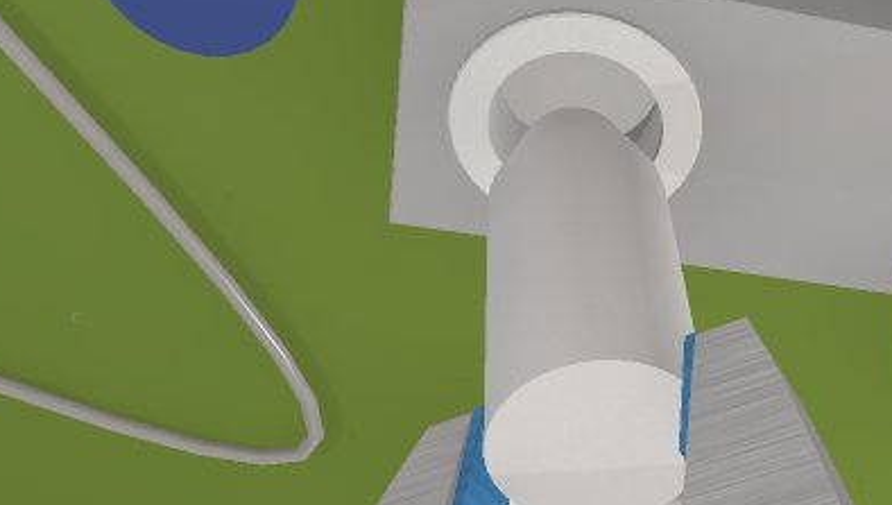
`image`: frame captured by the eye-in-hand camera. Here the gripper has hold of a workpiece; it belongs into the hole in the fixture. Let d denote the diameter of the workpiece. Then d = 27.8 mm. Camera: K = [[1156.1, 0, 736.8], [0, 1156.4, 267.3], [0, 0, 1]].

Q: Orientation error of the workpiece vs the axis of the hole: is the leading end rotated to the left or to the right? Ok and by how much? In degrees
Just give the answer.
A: Left, 5°
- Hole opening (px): (576, 129)
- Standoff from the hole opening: 7.8 mm
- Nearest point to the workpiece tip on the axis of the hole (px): (574, 154)
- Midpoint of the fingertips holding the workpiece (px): (598, 391)
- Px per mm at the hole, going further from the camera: 4.9
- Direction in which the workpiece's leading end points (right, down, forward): [-0.16, -0.60, 0.79]
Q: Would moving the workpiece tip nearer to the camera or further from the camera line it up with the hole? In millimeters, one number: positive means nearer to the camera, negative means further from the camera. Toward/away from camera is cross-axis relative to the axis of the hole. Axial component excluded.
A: -0.4
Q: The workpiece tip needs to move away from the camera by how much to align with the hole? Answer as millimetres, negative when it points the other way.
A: +0.4
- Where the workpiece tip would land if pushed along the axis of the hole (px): (574, 127)
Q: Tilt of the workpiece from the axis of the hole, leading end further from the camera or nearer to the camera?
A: Further
